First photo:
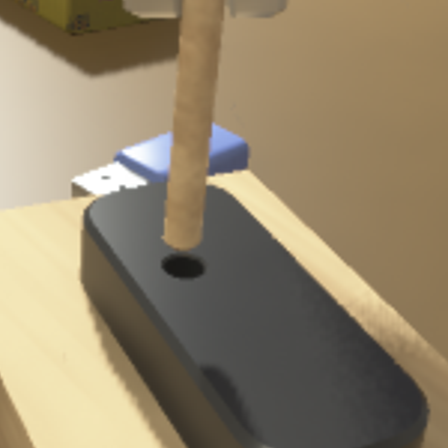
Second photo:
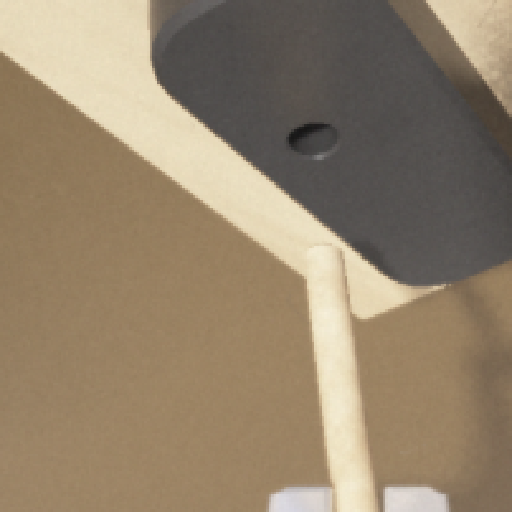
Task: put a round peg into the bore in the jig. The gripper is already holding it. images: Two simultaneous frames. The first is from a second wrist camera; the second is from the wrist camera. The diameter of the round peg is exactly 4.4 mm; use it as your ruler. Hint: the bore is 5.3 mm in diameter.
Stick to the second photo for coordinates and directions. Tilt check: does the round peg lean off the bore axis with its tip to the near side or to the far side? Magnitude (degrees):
0.0 deg
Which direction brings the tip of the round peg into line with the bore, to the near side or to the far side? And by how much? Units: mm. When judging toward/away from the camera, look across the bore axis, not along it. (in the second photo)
8.1 mm to the near side
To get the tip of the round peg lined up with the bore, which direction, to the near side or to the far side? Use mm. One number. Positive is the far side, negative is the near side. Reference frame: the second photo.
-8.1
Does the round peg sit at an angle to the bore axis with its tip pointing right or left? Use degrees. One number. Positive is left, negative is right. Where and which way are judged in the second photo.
0.0
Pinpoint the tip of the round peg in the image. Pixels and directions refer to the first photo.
x=181, y=243
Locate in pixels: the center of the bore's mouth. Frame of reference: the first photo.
x=184, y=265
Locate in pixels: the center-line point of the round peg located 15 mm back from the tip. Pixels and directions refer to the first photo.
x=192, y=129
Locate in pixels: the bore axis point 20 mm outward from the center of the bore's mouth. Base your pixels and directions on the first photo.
x=197, y=125
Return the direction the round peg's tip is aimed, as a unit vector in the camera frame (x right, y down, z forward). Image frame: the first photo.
[-0.13, 0.89, 0.44]
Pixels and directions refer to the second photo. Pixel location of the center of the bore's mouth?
x=313, y=141
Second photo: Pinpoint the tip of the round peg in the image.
x=322, y=250
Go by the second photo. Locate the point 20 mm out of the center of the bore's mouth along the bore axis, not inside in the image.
x=335, y=301
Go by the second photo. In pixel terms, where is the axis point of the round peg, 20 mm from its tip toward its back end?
x=344, y=414
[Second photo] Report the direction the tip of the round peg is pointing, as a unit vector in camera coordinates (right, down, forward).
[-0.13, -0.88, 0.46]
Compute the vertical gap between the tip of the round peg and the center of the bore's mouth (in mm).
8.4
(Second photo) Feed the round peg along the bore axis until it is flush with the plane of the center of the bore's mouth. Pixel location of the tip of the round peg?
x=314, y=189
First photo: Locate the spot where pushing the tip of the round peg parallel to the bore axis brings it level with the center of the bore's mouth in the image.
x=176, y=302
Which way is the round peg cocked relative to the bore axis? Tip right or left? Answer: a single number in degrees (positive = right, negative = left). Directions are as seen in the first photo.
0.0
